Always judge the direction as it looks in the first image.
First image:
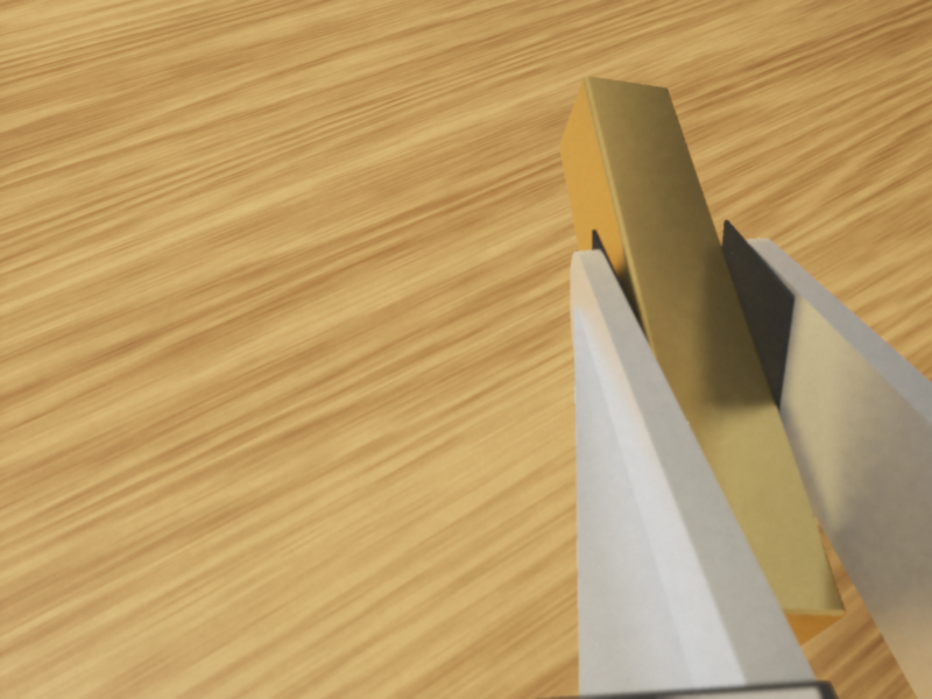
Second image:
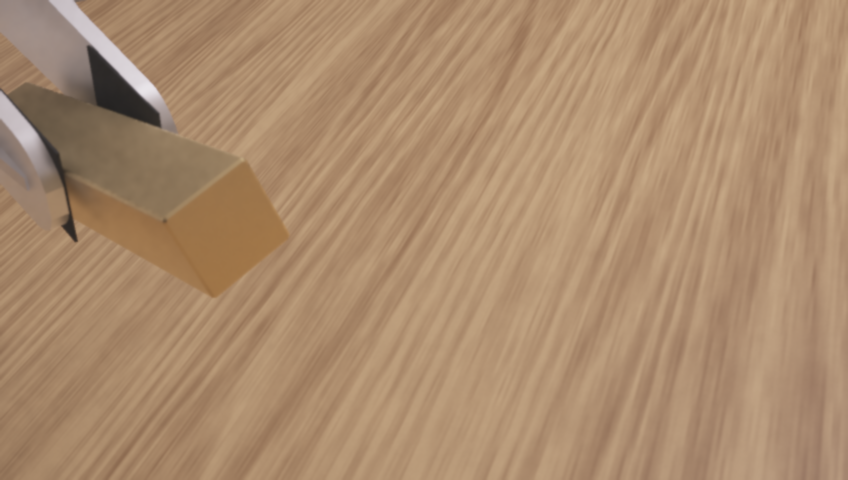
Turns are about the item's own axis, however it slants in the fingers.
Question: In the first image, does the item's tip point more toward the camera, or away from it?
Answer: away

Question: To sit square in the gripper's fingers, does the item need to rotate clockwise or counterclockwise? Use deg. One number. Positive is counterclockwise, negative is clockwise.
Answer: +14

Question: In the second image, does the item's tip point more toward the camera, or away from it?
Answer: toward

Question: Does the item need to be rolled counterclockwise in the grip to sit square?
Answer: yes
